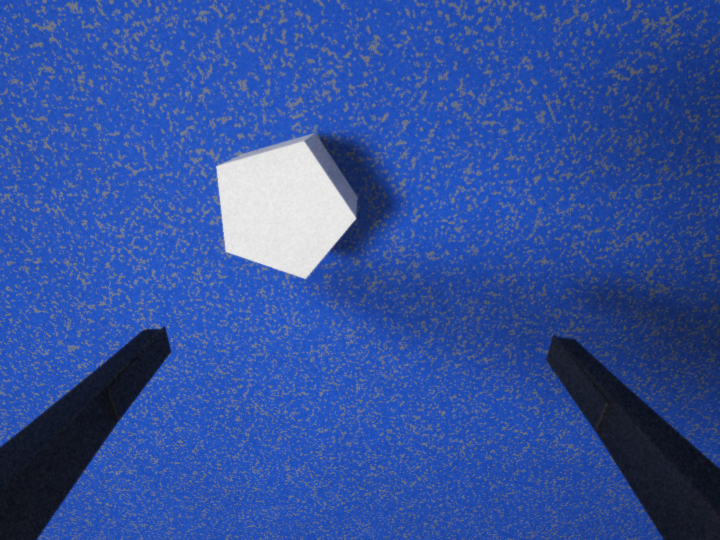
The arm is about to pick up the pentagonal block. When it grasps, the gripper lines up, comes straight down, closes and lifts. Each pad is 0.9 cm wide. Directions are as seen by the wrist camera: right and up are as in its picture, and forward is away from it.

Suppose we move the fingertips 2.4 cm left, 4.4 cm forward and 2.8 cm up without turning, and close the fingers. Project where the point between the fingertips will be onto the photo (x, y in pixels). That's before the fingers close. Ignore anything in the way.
[300, 252]

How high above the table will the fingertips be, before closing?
1.0 cm

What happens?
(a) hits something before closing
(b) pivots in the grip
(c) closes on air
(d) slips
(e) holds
d

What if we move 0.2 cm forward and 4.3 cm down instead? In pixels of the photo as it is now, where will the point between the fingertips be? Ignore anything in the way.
[358, 489]

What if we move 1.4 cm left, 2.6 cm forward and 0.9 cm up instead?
[320, 302]
